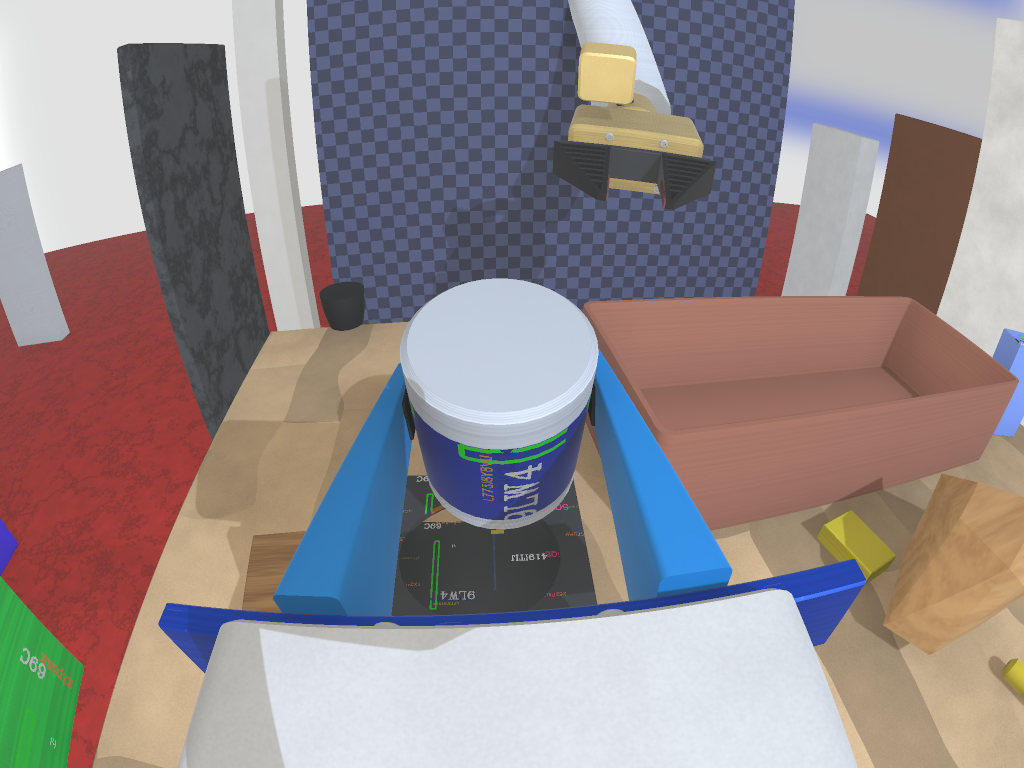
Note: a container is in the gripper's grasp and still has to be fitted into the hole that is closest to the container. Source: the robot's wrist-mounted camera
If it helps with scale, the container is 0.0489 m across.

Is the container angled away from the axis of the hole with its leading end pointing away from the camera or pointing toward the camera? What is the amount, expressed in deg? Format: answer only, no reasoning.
17 deg away
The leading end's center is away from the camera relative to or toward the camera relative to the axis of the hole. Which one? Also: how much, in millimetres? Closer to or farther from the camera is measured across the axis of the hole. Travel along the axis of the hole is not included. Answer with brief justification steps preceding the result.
Leading end at (500, 464), hole at (479, 554)
Gap along the axis ≈ 26.4 mm
Pushed straight in, it lands at (501, 517)
Its miss has a component of 35.7 px away from the camera
Scale that way ≈ 2.14 px/mm
Offset = 35.7 / 2.14 = 16.7 mm
Answer: 16.7 mm away
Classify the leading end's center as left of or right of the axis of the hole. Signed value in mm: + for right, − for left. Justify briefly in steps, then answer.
Leading end at (500, 464), hole at (479, 554)
Gap along the axis ≈ 26.4 mm
Pushed straight in, it lands at (501, 517)
Its miss has a component of 23.4 px right
Scale that way ≈ 2.84 px/mm
Offset = 23.4 / 2.84 = 8.2 mm
Answer: 8.2
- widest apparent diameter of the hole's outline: 161 px
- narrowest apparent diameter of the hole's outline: 125 px
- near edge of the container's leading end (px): (503, 526)
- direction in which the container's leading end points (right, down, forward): [-0.01, 0.63, 0.77]
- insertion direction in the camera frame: [0.00, 0.83, 0.55]
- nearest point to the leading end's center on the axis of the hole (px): (475, 501)
